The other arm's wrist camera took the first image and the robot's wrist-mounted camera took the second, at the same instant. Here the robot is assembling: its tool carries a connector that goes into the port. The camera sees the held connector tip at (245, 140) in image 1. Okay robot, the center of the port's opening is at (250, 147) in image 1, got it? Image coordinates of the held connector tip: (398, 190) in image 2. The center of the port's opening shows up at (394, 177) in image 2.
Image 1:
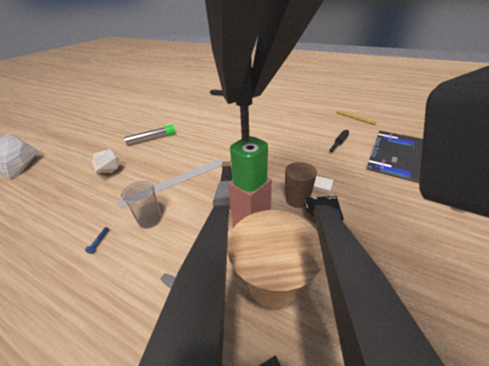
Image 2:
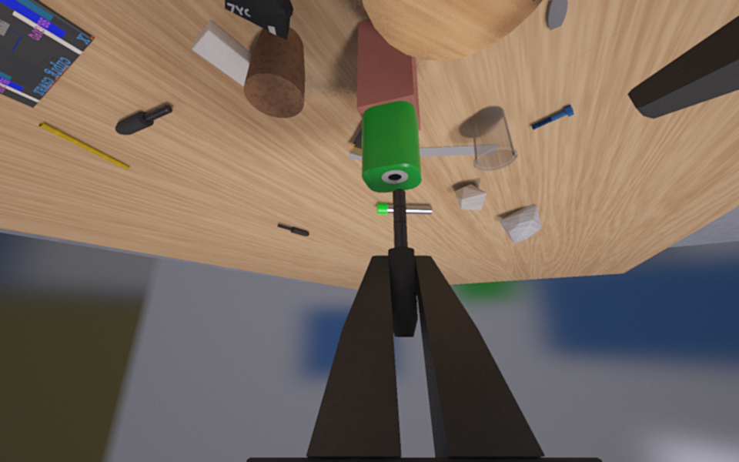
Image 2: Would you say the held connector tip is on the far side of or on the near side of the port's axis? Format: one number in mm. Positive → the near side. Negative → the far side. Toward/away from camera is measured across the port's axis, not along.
-3

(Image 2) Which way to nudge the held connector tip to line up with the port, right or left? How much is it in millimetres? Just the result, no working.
Left, 2 mm

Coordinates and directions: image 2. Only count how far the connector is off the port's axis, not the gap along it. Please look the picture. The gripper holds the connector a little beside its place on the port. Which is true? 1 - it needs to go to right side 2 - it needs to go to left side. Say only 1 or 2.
2
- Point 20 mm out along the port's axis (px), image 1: (249, 124)
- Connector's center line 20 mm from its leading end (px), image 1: (244, 116)
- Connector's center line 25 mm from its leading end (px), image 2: (400, 239)
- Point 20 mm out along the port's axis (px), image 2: (396, 215)
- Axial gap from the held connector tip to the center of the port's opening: 6 mm
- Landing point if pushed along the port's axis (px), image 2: (398, 180)
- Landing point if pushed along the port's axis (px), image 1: (245, 146)
